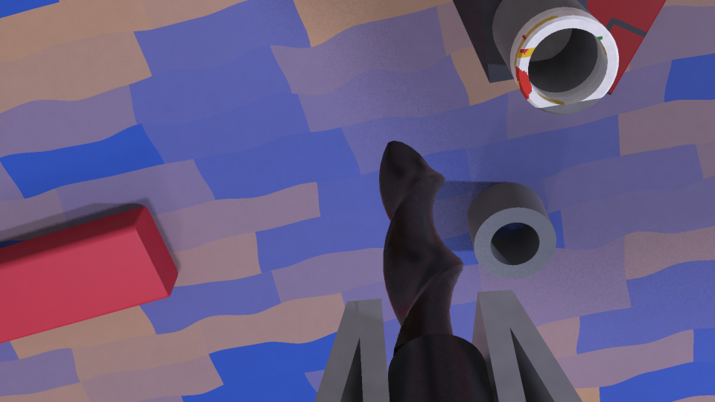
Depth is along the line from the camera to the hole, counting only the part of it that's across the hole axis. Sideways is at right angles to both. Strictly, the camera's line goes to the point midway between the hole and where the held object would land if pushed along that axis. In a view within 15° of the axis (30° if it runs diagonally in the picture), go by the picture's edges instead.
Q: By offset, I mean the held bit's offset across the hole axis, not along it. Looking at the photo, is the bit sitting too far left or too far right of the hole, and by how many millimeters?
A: Too far left, 25.5 mm
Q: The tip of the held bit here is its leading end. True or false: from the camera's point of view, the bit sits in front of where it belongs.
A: False
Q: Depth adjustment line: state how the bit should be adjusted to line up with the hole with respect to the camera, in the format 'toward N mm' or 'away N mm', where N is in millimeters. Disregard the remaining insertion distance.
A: toward 3.0 mm
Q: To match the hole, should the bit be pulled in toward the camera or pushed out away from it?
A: Pulled in
